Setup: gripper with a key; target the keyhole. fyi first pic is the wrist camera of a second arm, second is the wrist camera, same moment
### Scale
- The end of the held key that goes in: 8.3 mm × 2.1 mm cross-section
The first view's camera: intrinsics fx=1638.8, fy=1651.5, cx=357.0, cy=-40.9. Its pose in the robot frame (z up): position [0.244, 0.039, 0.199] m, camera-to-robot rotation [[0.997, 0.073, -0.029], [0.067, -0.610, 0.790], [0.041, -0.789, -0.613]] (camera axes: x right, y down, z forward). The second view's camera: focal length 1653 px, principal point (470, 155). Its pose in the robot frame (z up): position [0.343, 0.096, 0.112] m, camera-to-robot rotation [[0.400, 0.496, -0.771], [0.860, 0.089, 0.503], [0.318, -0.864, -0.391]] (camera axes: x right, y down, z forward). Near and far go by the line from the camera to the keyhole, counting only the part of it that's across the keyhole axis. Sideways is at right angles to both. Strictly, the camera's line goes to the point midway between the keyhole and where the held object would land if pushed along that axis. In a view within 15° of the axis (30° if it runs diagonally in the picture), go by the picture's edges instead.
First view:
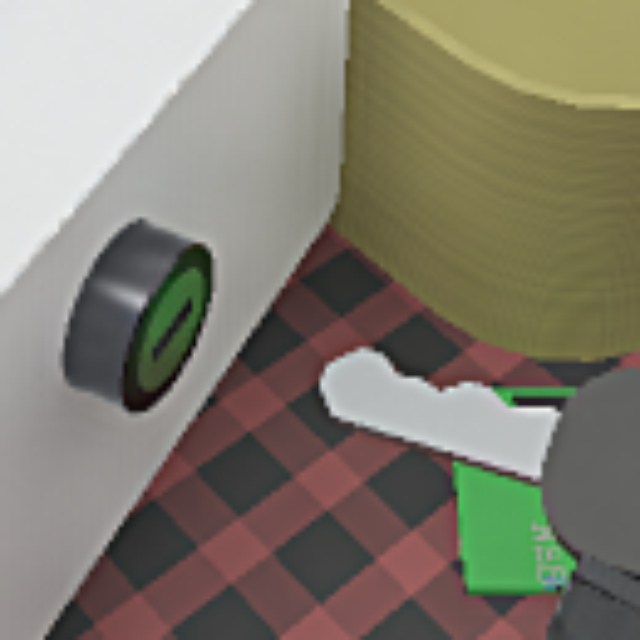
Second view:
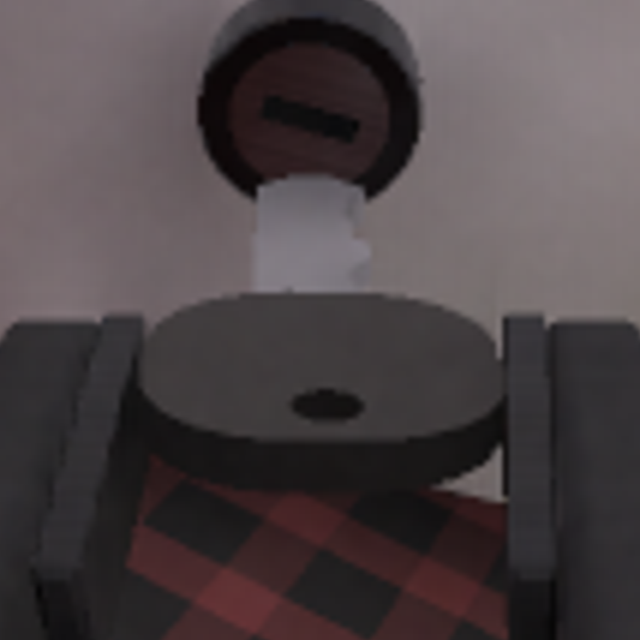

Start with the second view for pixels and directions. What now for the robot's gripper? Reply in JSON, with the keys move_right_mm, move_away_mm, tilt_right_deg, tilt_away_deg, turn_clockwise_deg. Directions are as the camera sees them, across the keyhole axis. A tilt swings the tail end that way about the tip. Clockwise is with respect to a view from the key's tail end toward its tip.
{"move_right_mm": -0.6, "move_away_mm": 2.7, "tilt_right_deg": -3, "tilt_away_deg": 8, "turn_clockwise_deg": 15}
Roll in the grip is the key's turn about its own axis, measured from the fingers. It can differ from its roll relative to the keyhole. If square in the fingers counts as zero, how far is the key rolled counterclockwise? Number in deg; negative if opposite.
-3.3
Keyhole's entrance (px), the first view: (172, 329)
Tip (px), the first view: (325, 378)
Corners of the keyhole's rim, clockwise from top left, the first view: (191, 295), (192, 309), (152, 364), (151, 349)
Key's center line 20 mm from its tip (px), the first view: (498, 430)
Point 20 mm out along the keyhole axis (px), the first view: (330, 397)
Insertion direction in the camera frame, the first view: [-0.90, -0.30, 0.32]
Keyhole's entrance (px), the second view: (309, 118)
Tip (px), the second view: (310, 188)
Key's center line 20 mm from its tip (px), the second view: (316, 281)
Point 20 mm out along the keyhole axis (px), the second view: (300, 221)
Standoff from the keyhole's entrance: 19 mm
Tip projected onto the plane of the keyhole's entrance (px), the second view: (318, 92)
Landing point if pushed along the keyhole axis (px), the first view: (171, 313)
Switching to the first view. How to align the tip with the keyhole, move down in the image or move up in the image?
Down
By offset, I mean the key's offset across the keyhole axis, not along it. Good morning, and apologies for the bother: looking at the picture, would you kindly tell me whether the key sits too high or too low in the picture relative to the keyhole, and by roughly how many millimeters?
Too high, by 2 mm
